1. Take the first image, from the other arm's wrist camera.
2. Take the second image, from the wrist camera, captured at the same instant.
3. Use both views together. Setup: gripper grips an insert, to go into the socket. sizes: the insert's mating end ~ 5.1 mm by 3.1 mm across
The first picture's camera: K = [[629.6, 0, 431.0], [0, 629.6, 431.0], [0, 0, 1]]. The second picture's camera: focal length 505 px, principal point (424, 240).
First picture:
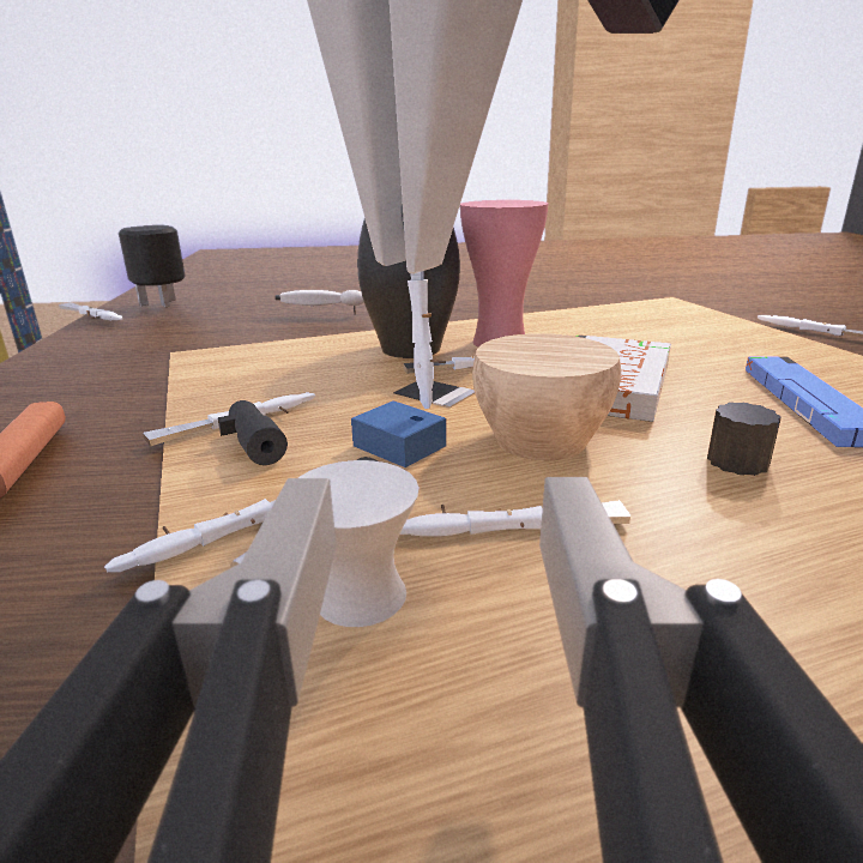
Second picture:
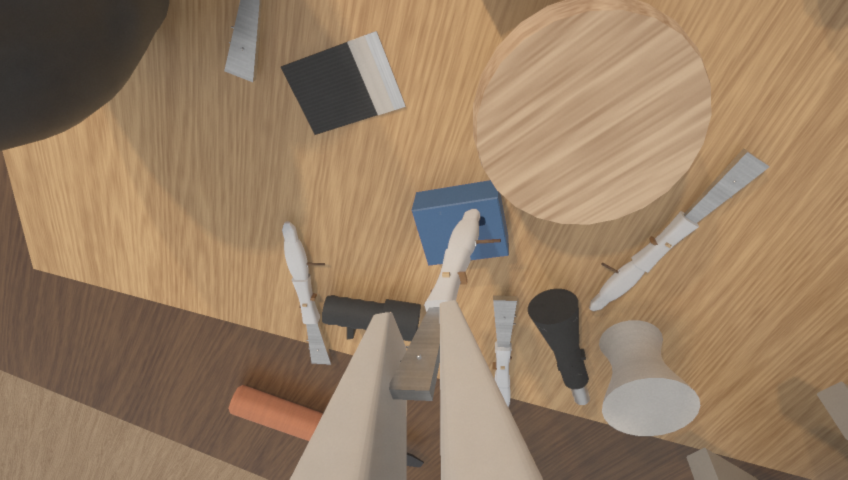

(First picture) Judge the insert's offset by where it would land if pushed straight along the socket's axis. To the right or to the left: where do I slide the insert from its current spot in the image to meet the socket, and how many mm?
To the left, 4.2 mm
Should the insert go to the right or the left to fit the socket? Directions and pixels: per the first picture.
It should go to the left.
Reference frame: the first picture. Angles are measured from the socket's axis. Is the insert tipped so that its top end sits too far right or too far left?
left
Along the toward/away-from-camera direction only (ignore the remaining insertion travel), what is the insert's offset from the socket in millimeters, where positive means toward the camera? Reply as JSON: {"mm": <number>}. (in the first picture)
{"mm": -4.4}
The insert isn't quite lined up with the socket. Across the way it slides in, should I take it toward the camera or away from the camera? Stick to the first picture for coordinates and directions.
toward
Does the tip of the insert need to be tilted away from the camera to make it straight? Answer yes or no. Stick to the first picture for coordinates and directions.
yes
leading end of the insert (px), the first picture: (426, 408)
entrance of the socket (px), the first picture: (416, 418)
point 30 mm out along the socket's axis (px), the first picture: (414, 347)
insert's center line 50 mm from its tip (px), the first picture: (417, 284)
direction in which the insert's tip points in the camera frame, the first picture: [0.07, 0.95, 0.30]
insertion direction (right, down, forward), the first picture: [0.02, 0.91, 0.42]
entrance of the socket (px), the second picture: (477, 221)
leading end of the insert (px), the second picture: (473, 210)
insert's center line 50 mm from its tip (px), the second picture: (440, 305)
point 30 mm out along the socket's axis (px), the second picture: (474, 276)
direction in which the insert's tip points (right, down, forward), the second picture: [0.25, -0.53, 0.81]
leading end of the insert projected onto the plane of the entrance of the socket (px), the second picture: (474, 206)
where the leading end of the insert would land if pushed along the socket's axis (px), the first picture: (427, 413)
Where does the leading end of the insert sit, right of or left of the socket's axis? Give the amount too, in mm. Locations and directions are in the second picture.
left, 1.3 mm
